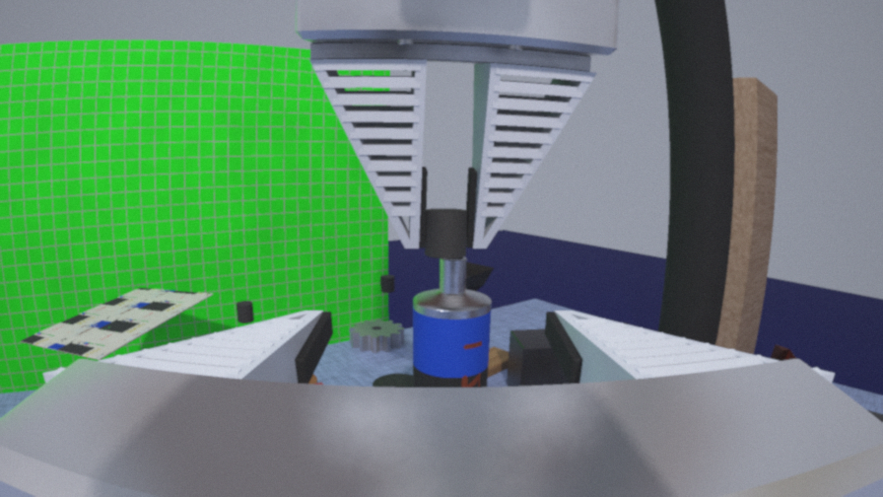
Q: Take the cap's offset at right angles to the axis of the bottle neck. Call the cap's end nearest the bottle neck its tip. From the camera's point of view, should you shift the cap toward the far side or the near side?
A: The far side
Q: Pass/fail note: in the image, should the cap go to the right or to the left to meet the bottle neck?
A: To the right
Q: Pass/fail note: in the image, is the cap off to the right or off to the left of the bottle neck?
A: Off to the left
